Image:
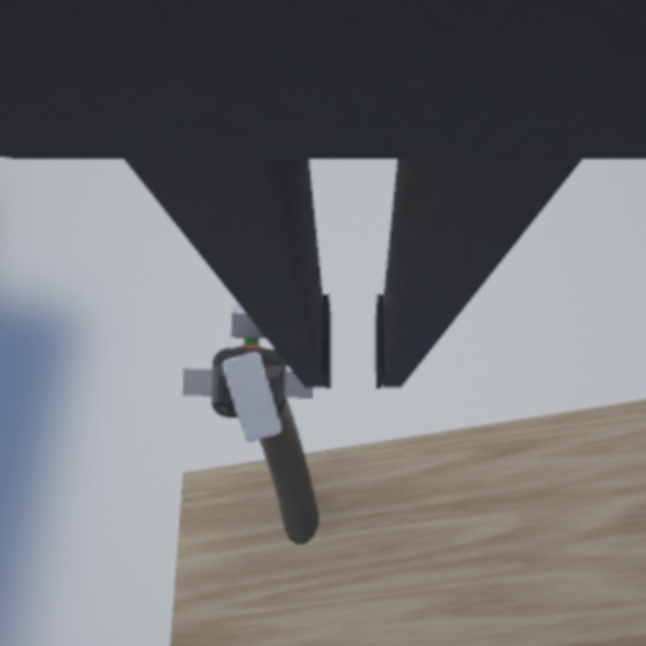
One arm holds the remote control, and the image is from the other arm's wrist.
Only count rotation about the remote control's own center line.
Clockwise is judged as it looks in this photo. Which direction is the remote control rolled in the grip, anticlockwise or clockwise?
Anticlockwise

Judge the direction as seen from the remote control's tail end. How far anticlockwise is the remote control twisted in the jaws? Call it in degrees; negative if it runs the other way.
-18.3

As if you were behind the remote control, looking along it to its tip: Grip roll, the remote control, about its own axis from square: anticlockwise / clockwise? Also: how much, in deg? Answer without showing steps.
18.3° clockwise

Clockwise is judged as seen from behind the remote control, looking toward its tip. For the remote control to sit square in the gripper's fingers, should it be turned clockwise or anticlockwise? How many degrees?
18.3° anticlockwise
